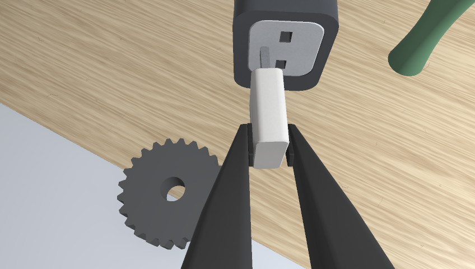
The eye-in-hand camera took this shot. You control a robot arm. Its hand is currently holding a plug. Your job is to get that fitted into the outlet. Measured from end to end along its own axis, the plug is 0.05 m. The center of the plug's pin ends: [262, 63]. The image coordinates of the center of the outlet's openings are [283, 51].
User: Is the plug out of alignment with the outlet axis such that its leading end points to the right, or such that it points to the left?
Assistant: left
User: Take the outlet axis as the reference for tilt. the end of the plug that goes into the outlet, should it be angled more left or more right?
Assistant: right
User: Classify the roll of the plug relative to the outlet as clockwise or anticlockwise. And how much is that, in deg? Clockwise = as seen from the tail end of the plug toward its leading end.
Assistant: 0°
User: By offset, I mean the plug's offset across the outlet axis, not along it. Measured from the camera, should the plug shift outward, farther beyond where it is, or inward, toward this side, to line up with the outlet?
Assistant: Inward
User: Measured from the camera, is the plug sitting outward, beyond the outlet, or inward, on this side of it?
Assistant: Outward
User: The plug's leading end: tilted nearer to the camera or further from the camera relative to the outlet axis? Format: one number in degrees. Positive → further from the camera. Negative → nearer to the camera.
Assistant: -1
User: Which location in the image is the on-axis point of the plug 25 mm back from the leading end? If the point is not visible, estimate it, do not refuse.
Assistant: [265, 107]
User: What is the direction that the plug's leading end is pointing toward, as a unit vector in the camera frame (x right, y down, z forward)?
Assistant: [-0.03, -0.92, 0.38]
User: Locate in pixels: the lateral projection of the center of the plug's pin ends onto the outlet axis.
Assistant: [283, 56]
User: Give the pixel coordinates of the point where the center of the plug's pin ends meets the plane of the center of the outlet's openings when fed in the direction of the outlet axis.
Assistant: [262, 58]
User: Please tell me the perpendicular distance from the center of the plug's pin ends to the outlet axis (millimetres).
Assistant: 11.4 mm
